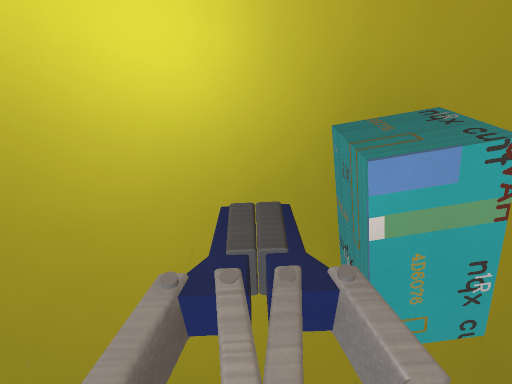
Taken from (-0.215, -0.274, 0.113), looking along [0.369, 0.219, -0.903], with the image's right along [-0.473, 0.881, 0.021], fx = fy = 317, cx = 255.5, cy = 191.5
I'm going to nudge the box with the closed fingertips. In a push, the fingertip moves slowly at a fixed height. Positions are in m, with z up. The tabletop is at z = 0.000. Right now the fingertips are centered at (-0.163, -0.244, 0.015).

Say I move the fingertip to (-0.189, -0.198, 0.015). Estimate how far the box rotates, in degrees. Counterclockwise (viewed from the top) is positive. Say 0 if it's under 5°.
0
